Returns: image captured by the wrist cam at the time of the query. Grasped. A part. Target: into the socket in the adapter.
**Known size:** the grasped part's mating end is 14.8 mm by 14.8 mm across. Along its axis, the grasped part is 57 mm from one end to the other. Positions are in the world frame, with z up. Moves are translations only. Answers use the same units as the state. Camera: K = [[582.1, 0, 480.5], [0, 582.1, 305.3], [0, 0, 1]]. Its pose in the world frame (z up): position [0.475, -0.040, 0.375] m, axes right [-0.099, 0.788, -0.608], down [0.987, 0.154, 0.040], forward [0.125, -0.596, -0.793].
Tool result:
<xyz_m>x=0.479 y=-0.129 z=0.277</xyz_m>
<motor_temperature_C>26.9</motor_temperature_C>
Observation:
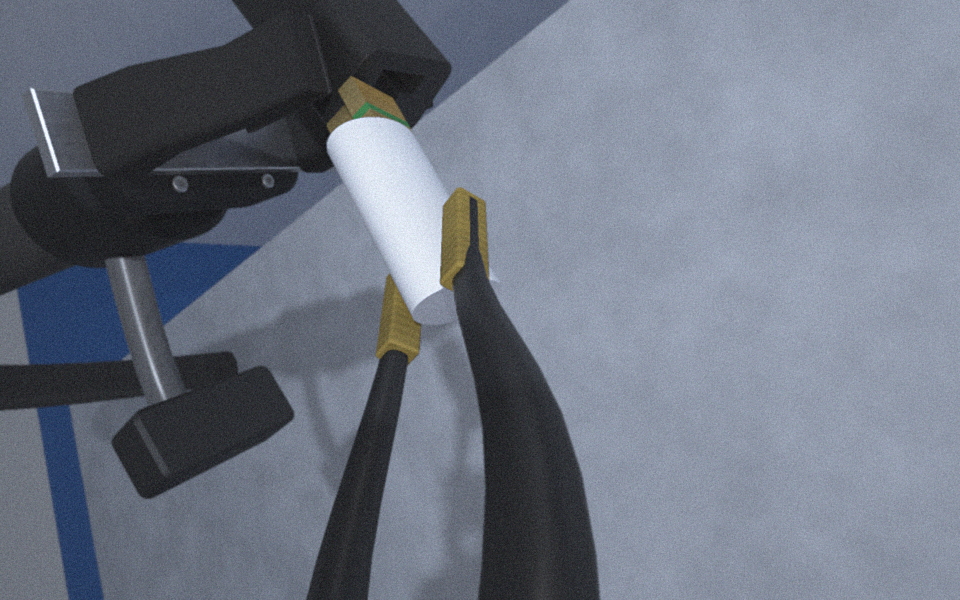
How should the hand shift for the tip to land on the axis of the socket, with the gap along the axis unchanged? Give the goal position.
x=0.476 y=-0.129 z=0.262
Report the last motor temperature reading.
26.9 C
